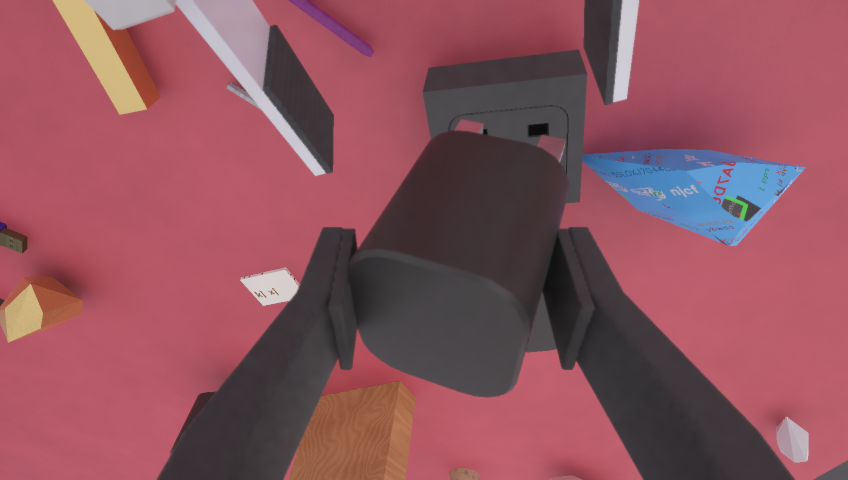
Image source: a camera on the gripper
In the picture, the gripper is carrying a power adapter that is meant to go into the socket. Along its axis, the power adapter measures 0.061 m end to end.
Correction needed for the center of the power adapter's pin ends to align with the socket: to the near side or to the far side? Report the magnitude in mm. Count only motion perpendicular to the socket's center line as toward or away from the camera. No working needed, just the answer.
far side, 25.0 mm
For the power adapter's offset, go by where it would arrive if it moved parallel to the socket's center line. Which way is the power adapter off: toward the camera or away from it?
Toward the camera, 25.0 mm.
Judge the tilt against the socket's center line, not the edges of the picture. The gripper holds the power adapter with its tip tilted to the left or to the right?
The tip is tilted to the right.
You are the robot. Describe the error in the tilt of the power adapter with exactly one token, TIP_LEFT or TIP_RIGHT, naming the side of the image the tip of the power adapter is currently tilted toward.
TIP_RIGHT
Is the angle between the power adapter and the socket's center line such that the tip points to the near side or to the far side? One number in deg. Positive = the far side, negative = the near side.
-1
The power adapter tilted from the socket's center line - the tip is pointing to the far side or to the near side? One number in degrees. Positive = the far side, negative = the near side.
-1
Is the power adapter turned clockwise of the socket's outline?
Yes.
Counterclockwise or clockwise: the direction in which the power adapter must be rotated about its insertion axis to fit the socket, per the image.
counterclockwise
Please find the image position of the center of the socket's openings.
(508, 155)
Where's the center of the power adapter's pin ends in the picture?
(507, 163)
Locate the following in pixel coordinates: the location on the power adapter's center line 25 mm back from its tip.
(482, 220)
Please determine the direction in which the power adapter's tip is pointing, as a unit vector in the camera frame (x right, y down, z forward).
[0.36, -0.67, 0.65]
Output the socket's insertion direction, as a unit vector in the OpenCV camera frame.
[0.11, -0.67, 0.73]
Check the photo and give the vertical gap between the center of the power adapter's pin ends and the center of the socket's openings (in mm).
43.6 mm
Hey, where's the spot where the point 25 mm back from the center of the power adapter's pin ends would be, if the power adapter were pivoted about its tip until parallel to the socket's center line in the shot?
(509, 220)
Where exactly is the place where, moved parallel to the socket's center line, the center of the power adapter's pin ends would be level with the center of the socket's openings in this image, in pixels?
(505, 93)
